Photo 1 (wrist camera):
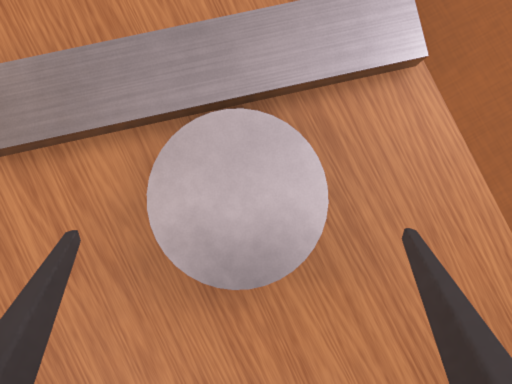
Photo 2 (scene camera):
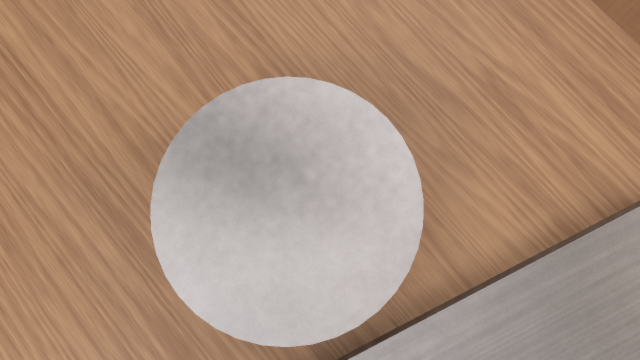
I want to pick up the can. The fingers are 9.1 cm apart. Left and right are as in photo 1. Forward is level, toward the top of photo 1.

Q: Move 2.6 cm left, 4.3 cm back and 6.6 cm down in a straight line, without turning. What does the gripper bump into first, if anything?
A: Nothing
